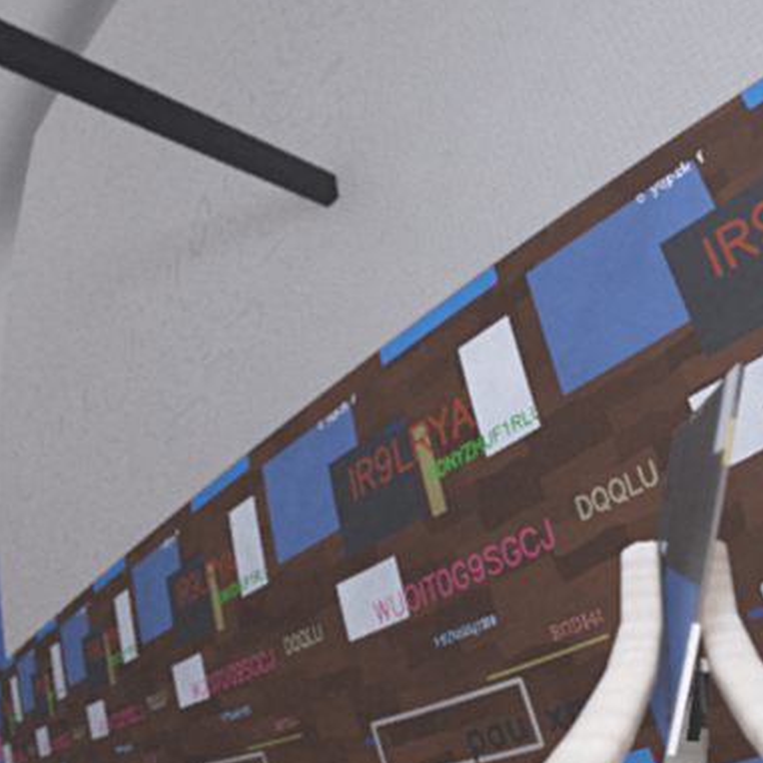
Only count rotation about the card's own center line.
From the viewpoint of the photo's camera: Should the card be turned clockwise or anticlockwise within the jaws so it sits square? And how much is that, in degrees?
anticlockwise, 15°
